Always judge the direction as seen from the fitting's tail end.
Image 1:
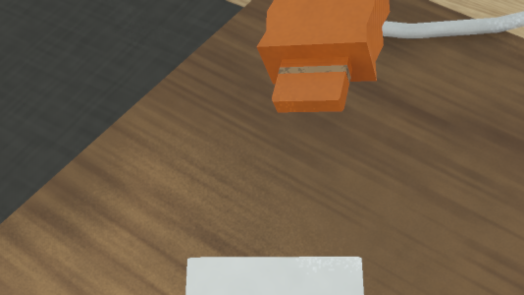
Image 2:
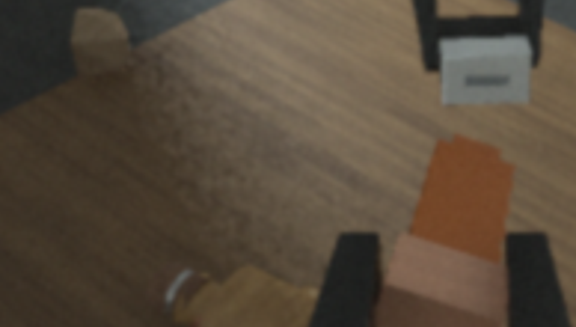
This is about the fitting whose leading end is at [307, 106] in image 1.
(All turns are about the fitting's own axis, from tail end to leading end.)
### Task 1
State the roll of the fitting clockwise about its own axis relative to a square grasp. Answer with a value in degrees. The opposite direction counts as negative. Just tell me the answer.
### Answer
18

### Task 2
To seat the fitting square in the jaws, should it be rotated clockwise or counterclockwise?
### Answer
Counterclockwise

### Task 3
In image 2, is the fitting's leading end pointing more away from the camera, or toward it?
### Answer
Away
